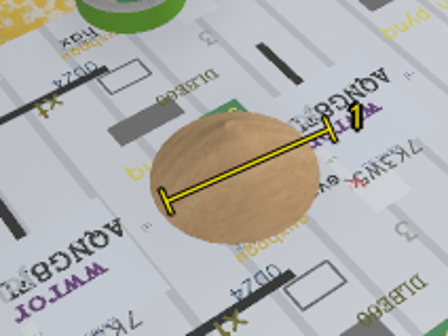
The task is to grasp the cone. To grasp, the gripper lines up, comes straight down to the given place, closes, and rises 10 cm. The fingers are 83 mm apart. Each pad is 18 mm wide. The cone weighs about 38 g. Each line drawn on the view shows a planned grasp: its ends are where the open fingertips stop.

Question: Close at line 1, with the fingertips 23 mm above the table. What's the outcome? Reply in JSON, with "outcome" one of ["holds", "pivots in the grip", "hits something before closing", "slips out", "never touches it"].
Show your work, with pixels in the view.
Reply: Open fingertips: [166, 201] and [329, 129]
Way in: clear.
The fingers overlap it by 8 mm from their tips.
They meet a corner or a slope.
That's too steep for friction to hold.
Answer: {"outcome": "slips out"}
